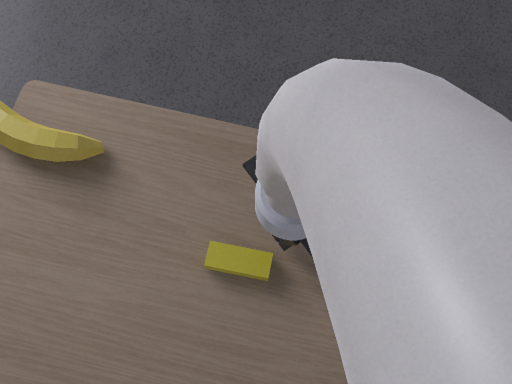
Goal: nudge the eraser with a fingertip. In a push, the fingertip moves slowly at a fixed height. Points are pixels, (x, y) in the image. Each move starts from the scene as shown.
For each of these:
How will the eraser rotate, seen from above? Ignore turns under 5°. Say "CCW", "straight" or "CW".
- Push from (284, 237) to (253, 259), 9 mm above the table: CW
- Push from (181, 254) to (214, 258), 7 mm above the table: straight
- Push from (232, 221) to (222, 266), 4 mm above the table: CCW
